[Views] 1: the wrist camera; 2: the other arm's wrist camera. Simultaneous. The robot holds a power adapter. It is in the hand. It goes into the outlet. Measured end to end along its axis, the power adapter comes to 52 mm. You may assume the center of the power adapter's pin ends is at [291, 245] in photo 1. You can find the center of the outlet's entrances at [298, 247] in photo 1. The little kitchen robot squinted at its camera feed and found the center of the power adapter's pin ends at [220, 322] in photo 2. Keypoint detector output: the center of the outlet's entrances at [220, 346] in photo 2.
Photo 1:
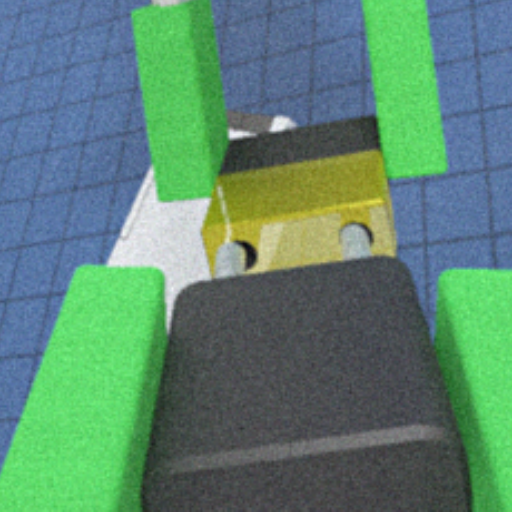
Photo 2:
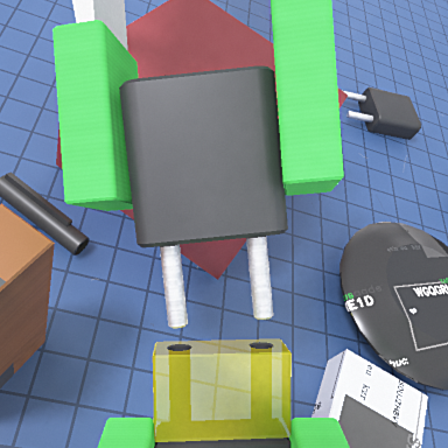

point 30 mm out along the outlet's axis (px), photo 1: [286, 366]
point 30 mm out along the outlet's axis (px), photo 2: [219, 216]
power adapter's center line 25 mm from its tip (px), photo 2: [209, 209]
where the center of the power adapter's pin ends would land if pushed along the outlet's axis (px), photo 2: [221, 351]
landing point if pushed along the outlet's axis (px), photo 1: [294, 224]
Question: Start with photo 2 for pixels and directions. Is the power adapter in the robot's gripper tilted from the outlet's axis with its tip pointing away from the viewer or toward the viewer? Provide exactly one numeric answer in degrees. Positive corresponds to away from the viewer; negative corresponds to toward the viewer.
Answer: 0
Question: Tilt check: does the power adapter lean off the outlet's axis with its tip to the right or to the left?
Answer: right
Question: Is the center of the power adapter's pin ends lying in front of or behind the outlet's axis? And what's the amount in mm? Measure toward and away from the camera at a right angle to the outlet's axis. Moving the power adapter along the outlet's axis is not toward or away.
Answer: 4.1 mm in front
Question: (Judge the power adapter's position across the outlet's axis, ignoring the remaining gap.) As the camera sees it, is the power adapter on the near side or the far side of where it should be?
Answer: the near side
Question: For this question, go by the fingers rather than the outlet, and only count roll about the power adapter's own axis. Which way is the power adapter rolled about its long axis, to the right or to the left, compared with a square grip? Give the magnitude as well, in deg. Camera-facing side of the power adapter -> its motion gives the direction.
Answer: 9 degrees right
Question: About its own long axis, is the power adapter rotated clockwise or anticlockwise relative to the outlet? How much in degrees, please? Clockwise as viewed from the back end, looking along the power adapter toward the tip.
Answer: 3 degrees clockwise
